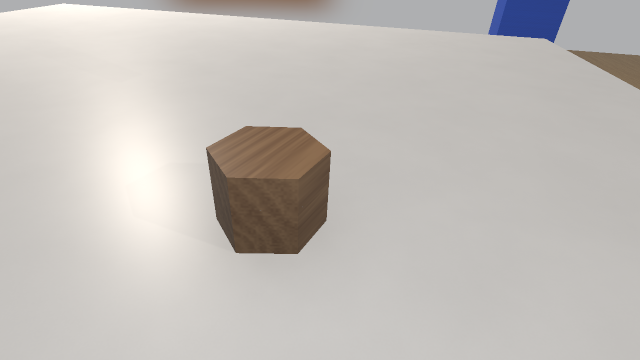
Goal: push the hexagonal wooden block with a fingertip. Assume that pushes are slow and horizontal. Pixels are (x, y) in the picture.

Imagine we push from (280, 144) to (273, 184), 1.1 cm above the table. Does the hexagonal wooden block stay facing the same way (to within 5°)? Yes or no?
Yes
